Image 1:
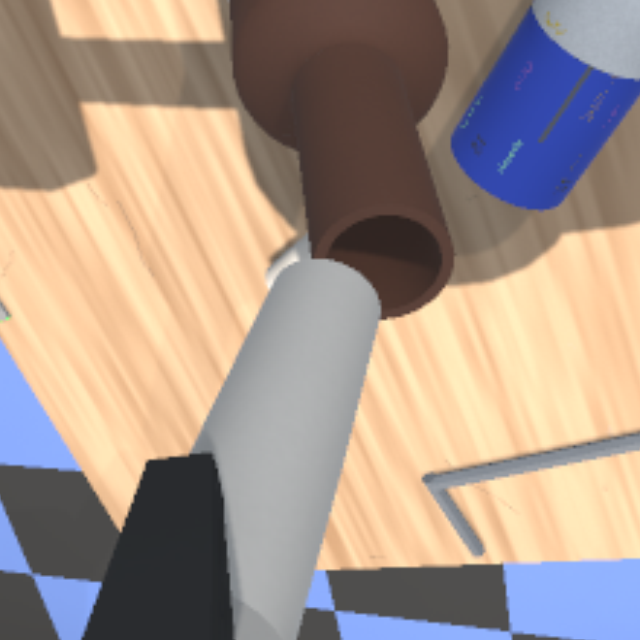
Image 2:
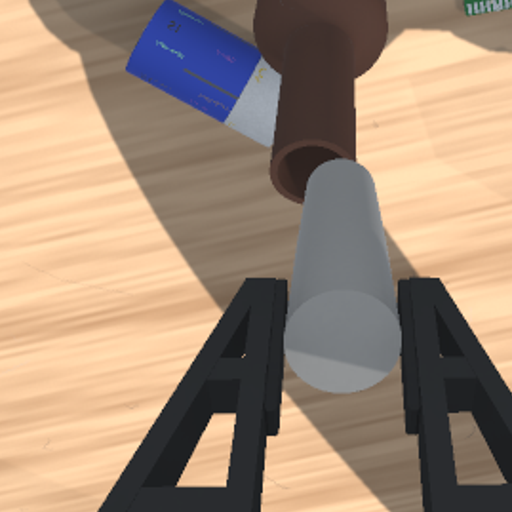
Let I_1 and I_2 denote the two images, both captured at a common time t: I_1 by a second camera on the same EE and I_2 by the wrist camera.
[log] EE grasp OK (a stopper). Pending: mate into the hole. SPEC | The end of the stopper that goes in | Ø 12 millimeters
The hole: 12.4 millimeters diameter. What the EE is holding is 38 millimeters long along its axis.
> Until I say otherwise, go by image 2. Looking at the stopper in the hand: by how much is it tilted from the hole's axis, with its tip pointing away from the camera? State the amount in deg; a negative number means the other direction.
18
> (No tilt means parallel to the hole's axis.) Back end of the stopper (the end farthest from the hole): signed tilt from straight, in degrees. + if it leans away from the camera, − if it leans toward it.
-18°
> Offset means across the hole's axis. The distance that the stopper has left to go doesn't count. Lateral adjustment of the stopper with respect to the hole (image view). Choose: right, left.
Left
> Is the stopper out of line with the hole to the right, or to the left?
right
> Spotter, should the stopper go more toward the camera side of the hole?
No
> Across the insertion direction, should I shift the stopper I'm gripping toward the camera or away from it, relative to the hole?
I should shift it away from the camera.
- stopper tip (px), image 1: (325, 303)
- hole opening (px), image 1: (383, 263)
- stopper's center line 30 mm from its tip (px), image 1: (235, 547)
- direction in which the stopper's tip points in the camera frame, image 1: [0.29, -0.55, 0.78]
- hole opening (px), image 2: (313, 173)
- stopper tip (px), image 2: (340, 191)
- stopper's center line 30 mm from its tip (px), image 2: (342, 298)
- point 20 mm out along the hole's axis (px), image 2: (308, 261)
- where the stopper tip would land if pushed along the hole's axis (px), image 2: (341, 143)
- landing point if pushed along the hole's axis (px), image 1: (316, 235)
